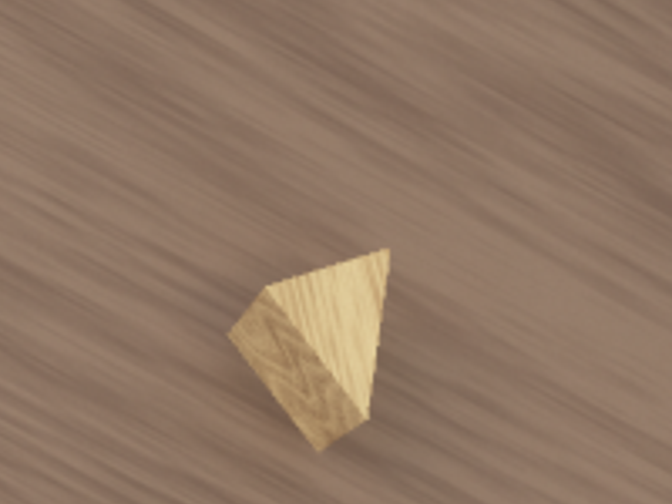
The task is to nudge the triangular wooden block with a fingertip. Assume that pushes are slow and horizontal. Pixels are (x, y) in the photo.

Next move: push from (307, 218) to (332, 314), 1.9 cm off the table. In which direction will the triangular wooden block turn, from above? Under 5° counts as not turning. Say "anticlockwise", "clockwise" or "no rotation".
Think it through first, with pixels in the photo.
In the photo, it goes mostly down.
The center of mass is at (316, 342).
The push's line passes right of the center of mass.
Pushing down, right of the center of mass, turns it clockwise.
Answer: clockwise
